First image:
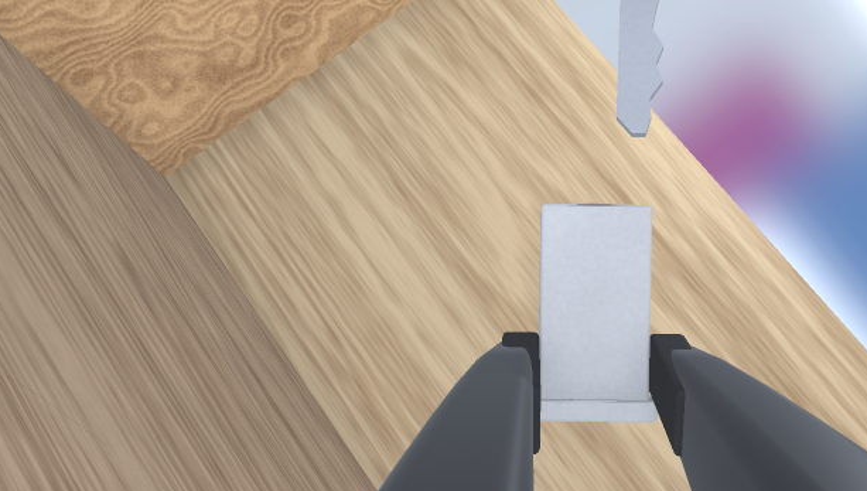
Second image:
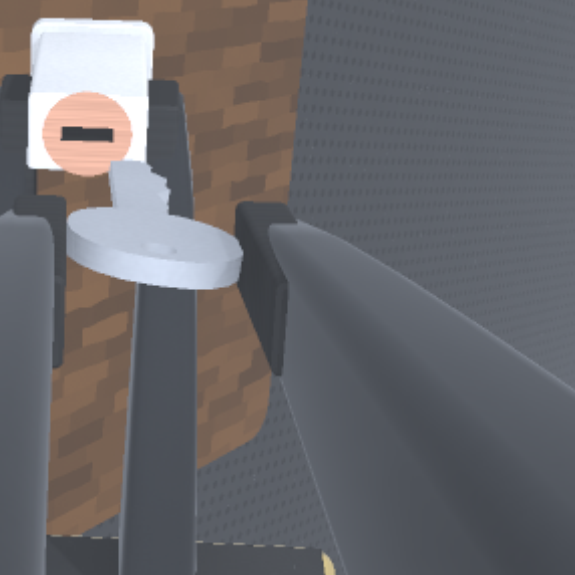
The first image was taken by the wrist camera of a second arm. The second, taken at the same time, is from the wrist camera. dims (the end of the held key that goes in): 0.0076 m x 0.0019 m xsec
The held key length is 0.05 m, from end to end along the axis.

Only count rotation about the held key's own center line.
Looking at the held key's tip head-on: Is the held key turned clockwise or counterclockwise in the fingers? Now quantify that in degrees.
Counterclockwise, 7°
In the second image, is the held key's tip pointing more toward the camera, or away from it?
Away
